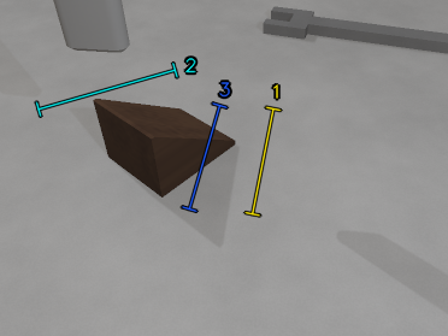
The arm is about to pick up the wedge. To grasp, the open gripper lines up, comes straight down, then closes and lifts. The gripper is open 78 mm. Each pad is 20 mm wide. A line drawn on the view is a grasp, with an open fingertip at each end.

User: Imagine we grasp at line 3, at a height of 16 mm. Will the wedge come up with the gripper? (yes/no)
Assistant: no
